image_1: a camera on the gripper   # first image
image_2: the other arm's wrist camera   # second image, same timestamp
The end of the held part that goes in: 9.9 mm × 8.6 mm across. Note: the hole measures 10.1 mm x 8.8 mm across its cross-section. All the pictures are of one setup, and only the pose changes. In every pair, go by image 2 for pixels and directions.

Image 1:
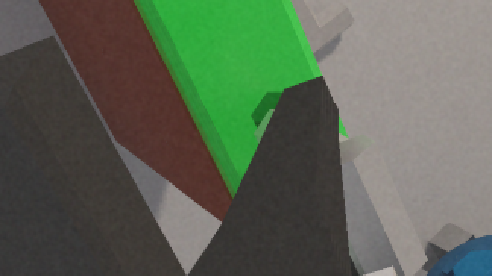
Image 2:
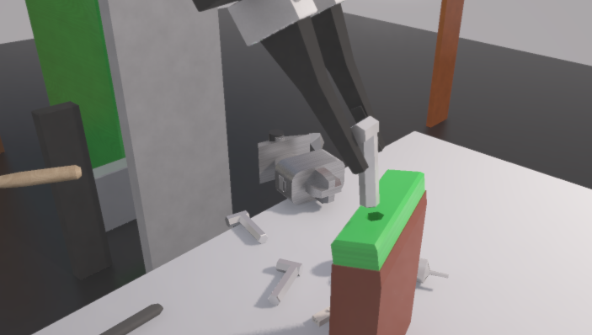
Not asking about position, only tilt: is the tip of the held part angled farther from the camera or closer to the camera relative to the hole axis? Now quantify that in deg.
closer, 6 deg

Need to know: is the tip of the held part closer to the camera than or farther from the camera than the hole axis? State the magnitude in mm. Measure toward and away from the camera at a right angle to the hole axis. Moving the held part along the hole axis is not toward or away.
farther, 0.2 mm

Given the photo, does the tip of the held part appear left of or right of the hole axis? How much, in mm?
left, 1.9 mm

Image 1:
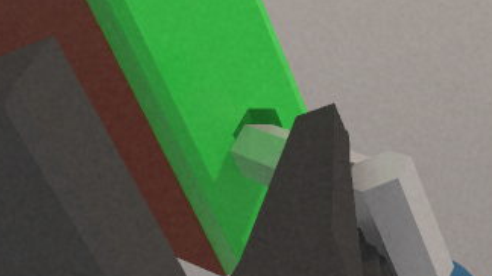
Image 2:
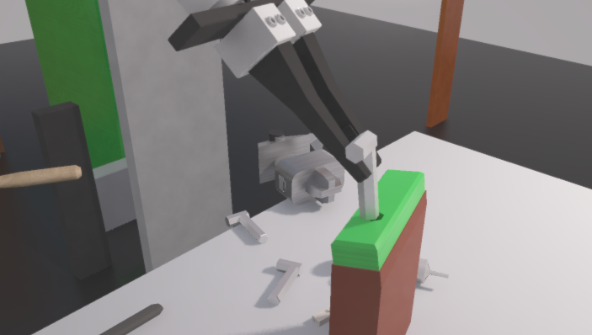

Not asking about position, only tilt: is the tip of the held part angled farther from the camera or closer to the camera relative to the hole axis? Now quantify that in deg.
closer, 2 deg

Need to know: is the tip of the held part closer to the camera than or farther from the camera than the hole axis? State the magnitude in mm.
closer, 0.9 mm

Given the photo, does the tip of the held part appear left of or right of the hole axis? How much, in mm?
left, 2.5 mm
